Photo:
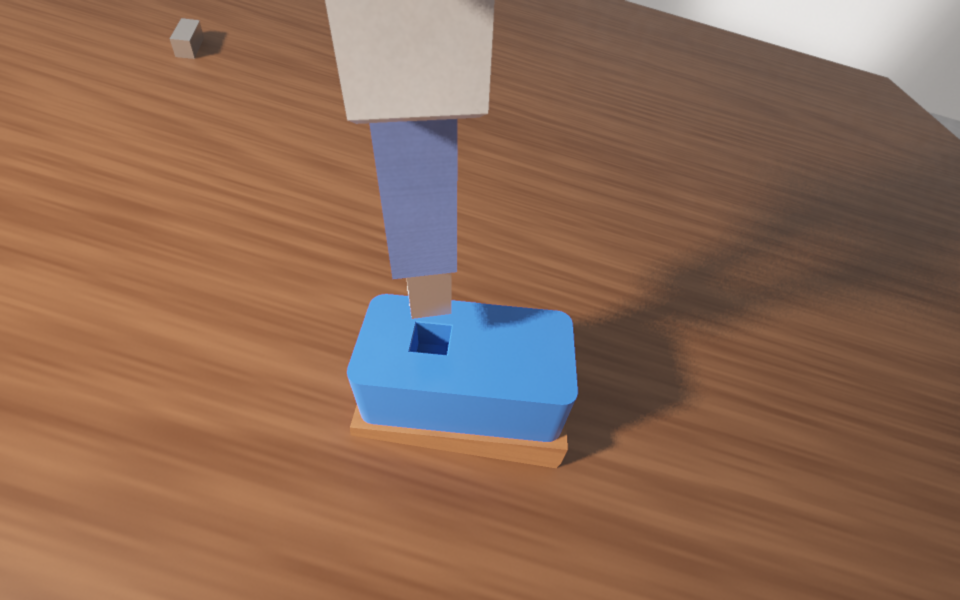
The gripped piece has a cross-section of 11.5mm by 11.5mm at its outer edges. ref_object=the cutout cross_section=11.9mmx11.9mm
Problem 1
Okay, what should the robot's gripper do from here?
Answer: Turn the gripped piece 17° clockwise, as seen from its rear end. Then guide it straight in.
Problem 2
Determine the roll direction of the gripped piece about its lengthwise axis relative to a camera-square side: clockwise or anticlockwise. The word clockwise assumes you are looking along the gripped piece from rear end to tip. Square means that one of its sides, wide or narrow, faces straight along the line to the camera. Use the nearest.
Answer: Anticlockwise
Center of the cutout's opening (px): (431, 337)
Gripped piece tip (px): (429, 301)
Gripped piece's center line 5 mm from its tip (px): (428, 290)
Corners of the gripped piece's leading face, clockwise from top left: (407, 290), (445, 285), (451, 313), (411, 319)
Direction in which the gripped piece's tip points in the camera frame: [-0.04, 0.68, 0.73]
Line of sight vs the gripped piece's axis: 43°
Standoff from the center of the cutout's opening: 17.6 mm
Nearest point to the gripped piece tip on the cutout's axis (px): (429, 301)
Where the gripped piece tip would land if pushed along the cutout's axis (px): (431, 337)
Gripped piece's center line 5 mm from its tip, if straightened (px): (428, 290)
